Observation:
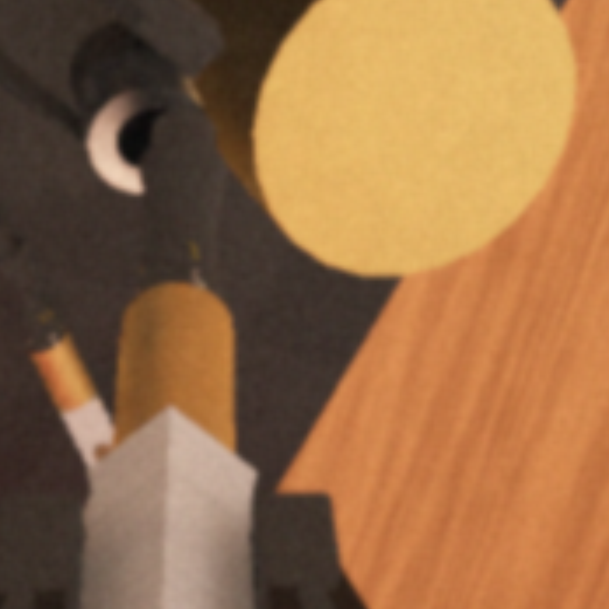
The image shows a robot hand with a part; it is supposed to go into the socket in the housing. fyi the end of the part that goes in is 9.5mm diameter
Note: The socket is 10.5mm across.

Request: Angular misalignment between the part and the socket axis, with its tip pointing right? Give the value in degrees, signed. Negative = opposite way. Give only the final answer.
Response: 12.2
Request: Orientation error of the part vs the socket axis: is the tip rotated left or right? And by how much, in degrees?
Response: 12.2° right
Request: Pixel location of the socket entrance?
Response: (150, 139)
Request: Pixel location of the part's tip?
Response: (184, 135)
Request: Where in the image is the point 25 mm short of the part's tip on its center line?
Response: (180, 232)
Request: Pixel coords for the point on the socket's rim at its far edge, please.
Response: (161, 168)
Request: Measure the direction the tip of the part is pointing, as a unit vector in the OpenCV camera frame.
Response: [0.03, -0.47, 0.88]
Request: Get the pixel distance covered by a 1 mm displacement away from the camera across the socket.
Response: 5.9
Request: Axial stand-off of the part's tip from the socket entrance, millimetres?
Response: 1.1 mm
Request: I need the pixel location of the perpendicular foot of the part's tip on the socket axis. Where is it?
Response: (151, 143)
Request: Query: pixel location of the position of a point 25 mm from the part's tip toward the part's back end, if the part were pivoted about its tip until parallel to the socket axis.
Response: (222, 227)
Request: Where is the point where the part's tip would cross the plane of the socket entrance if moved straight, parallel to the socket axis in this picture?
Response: (182, 131)
